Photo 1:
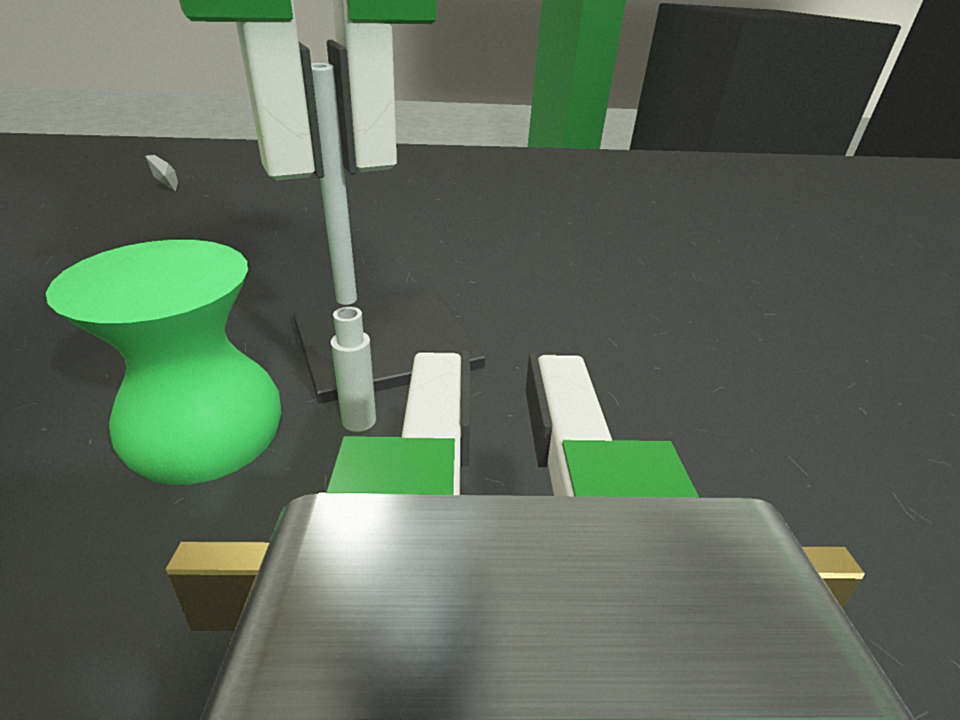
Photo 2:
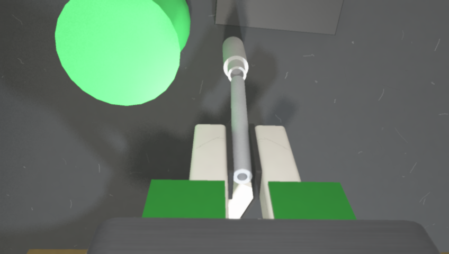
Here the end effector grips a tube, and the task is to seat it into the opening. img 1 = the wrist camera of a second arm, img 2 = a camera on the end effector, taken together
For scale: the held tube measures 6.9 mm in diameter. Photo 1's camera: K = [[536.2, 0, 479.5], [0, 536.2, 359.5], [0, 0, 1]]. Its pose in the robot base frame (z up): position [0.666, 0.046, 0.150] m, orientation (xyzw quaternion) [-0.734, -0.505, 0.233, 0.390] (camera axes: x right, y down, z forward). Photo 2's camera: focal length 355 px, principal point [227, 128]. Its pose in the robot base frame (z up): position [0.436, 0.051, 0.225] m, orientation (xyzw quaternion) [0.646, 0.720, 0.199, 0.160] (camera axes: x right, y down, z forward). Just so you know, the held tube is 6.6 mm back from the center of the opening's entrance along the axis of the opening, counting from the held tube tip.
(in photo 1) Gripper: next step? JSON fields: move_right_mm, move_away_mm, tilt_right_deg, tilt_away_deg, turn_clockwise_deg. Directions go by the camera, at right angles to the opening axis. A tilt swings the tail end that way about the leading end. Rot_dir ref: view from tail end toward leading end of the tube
{"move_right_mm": -0.2, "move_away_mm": 1.0, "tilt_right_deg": 0, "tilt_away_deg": 5, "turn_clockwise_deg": 0}
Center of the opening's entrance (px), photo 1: [347, 313]
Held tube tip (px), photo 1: [346, 298]
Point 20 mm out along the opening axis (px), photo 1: [341, 261]
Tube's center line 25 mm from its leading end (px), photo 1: [338, 232]
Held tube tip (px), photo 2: [237, 81]
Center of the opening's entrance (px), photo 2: [237, 75]
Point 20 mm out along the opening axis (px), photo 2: [239, 90]
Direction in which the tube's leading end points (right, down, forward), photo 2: [0.00, -0.56, 0.83]
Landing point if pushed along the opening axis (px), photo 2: [236, 76]
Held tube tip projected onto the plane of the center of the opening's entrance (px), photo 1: [348, 315]

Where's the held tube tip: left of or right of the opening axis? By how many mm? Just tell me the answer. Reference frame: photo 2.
0.2 mm left

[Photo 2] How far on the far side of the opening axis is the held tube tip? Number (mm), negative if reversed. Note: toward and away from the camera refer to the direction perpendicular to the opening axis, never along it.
1.0
